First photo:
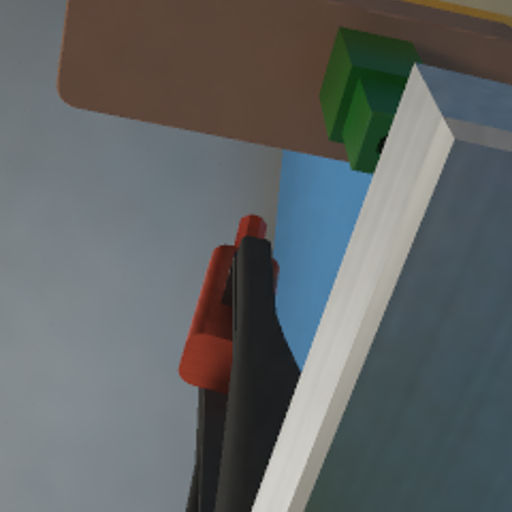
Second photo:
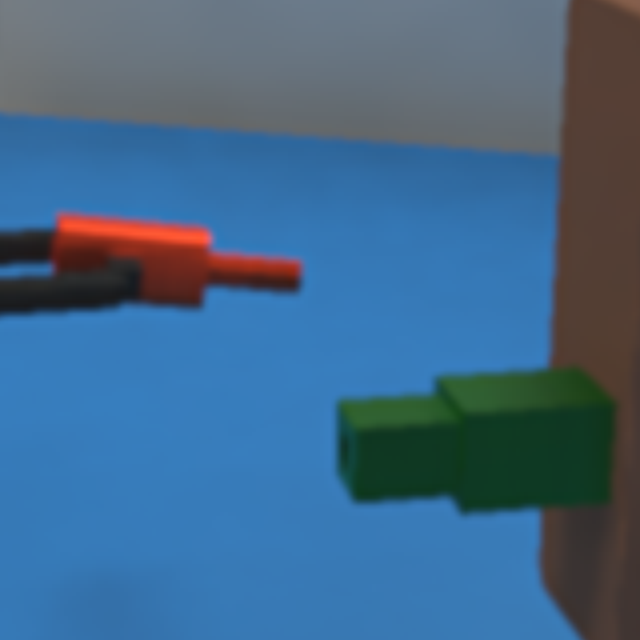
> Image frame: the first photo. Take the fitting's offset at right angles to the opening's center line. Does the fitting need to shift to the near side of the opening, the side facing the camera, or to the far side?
near

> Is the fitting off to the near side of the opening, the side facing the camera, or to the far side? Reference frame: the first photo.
far

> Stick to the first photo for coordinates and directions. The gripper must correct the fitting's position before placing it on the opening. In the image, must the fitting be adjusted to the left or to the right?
To the right

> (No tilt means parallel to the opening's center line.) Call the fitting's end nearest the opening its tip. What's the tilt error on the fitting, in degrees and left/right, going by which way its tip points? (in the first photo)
8.3° right
